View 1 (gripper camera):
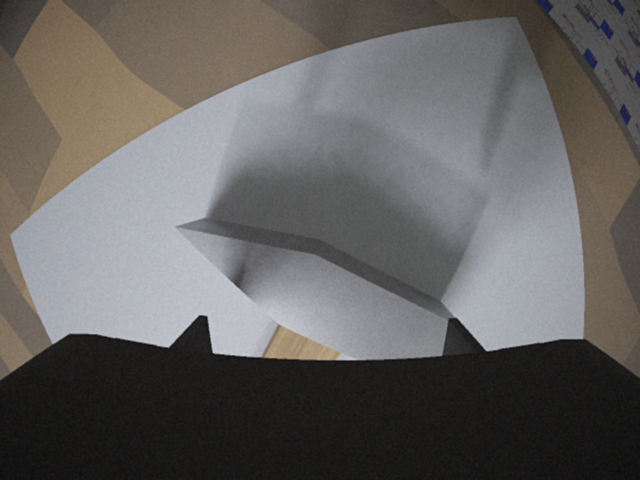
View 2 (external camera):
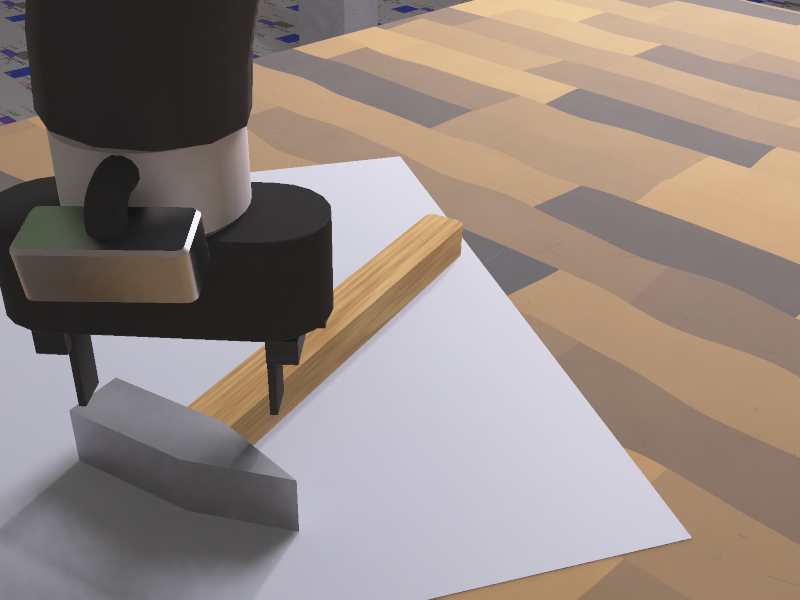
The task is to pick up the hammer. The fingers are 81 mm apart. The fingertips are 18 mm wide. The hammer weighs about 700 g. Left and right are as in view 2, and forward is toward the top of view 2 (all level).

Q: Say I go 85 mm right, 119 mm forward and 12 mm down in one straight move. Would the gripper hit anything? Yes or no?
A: No
